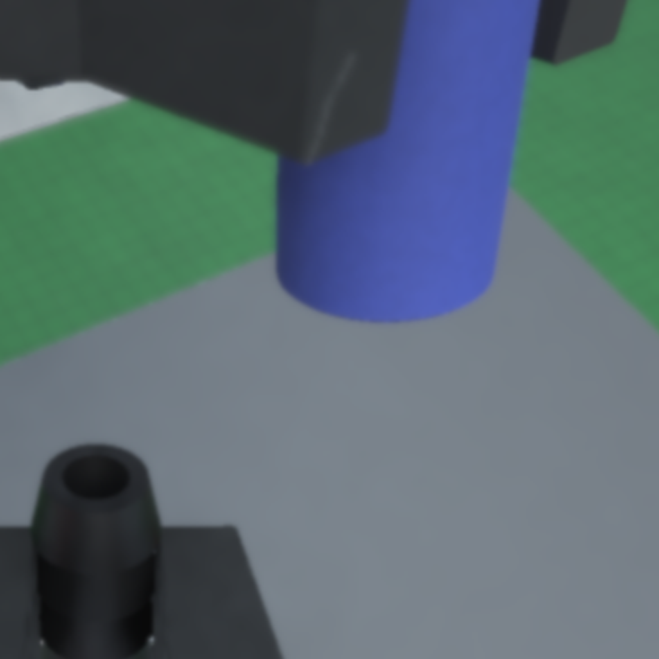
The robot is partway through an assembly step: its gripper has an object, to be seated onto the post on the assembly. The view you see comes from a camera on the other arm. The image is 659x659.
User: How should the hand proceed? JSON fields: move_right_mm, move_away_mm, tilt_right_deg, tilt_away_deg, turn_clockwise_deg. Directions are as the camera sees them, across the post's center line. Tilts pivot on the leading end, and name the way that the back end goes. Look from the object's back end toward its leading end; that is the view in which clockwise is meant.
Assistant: {"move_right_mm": -19.9, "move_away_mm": -10.7, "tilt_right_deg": 7, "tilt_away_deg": -1, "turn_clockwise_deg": 0}
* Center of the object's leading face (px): (382, 271)
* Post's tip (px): (96, 476)
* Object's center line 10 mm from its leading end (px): (393, 137)
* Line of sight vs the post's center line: 49°
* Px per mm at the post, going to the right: 12.6
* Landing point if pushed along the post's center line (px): (349, 421)
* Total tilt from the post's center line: 7°
